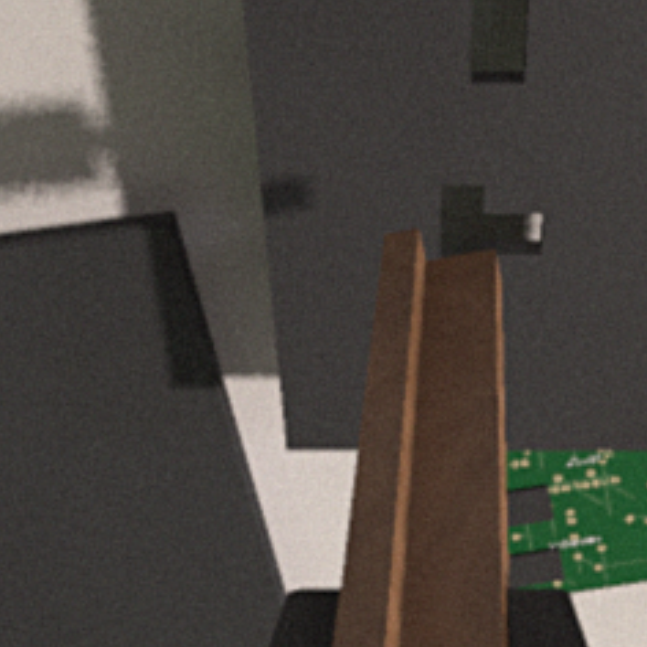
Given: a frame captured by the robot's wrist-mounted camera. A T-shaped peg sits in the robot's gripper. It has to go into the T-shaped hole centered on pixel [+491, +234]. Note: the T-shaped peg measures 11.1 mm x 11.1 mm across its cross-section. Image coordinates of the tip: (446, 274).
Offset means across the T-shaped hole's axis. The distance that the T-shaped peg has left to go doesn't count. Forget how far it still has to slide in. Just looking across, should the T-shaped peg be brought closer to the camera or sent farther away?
farther away
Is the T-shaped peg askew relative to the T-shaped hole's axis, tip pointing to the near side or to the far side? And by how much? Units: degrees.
Far side, 2°
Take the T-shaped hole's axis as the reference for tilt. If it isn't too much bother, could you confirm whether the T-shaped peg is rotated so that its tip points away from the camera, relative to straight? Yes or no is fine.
Yes
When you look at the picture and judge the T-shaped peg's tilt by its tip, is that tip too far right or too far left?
The tip is too far right.
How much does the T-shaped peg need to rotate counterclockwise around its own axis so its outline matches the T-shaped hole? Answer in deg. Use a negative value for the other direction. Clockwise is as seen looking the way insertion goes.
-11
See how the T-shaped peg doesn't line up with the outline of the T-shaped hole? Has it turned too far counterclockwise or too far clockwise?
counterclockwise
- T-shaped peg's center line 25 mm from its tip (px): (441, 400)
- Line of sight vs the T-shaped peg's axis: 26°
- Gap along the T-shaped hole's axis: 24.0 mm
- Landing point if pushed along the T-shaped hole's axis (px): (444, 174)
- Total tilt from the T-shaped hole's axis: 3°
